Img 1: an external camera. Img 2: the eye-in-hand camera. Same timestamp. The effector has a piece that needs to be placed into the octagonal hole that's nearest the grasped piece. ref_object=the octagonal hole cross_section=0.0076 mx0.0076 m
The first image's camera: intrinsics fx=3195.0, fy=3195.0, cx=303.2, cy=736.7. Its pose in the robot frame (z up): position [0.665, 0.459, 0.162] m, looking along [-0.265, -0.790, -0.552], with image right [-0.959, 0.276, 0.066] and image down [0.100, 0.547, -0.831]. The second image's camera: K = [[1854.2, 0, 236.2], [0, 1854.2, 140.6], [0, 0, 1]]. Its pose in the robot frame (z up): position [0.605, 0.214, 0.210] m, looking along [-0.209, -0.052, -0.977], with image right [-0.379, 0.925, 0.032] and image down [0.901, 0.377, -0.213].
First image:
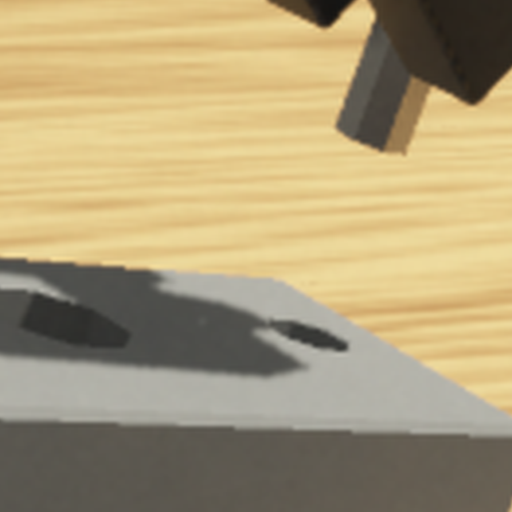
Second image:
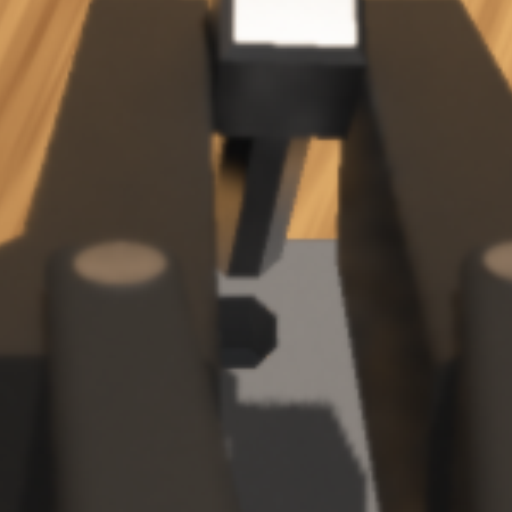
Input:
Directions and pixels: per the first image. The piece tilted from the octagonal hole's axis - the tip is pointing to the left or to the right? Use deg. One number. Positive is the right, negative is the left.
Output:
-3
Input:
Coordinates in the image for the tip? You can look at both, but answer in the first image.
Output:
[370, 138]
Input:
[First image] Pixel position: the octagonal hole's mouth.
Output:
[307, 333]
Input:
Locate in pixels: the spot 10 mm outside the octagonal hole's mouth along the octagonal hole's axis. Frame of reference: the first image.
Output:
[341, 229]
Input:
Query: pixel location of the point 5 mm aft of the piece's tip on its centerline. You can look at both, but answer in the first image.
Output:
[390, 85]
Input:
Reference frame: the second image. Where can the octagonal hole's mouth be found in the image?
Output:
[237, 331]
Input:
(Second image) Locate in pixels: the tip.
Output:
[241, 243]
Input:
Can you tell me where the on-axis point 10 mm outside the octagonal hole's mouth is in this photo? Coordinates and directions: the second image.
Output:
[239, 286]
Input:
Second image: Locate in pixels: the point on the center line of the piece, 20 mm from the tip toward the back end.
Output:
[266, 126]
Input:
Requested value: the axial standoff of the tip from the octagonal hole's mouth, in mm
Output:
18
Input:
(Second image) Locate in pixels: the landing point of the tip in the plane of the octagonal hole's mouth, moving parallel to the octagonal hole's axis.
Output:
[236, 330]
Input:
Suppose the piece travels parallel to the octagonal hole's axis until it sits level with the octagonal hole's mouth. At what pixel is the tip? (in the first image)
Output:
[308, 333]
